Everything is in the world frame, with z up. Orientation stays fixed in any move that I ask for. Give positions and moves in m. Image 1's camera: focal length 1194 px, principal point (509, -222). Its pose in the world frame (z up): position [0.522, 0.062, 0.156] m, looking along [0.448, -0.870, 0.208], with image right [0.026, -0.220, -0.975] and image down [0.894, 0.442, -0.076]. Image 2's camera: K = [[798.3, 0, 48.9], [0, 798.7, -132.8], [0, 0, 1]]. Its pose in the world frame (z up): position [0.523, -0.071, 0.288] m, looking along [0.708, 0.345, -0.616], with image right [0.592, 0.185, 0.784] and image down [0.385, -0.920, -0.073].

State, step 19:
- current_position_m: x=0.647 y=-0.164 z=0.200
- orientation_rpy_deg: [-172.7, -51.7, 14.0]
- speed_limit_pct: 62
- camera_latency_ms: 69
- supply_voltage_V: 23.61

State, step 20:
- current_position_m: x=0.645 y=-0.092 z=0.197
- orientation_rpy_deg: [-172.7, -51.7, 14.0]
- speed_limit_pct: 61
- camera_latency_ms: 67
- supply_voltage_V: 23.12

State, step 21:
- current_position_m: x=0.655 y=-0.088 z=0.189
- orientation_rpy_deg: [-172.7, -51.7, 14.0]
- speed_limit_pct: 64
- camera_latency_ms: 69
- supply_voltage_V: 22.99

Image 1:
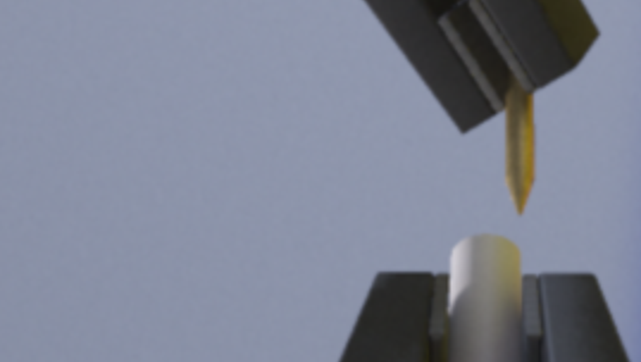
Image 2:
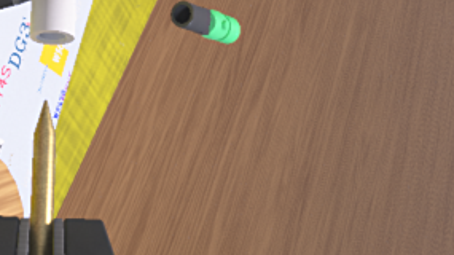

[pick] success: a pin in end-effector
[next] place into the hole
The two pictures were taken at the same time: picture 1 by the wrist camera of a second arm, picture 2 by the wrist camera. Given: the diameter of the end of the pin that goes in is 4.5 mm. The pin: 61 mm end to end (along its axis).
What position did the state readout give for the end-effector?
x=0.655 y=-0.088 z=0.189
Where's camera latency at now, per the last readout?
69 ms
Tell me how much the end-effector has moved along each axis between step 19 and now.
x=0.008 y=0.076 z=-0.011
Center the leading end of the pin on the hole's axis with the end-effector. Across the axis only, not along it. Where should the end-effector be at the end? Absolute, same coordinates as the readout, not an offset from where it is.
x=0.650 y=-0.087 z=0.193
